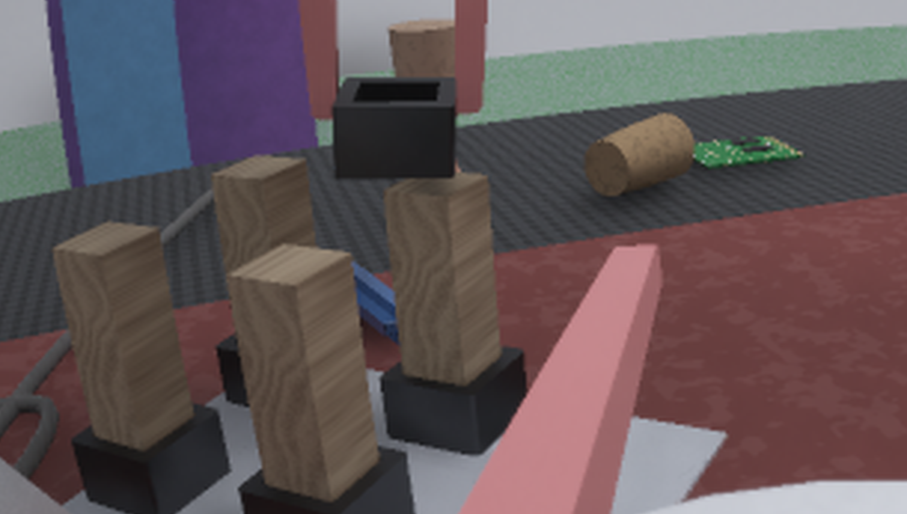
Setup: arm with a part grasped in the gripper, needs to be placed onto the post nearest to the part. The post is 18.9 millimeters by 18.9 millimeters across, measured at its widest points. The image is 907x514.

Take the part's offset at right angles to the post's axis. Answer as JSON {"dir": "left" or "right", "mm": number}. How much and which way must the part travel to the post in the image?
{"dir": "right", "mm": 9.0}
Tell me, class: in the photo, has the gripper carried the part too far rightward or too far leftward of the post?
It has carried it too far leftward.
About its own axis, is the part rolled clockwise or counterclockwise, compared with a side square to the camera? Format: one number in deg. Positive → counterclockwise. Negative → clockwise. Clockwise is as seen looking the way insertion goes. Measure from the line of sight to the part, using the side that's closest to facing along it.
-4
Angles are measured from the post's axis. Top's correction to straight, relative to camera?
3° away from the camera.
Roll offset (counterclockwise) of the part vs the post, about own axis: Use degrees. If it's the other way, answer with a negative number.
30
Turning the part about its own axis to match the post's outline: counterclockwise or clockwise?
Clockwise
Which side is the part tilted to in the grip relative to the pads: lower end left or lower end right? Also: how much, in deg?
3 degrees left
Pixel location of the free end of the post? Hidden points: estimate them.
x=436, y=182
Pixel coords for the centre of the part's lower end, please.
x=397, y=160
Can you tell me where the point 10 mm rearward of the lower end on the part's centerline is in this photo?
x=397, y=121
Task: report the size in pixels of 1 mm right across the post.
4.0
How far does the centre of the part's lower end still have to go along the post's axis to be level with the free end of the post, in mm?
5.8 mm
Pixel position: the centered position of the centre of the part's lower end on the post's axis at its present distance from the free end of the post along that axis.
x=434, y=159
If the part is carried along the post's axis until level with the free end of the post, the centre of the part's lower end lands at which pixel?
x=399, y=183
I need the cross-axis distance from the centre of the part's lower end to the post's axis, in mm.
9.4
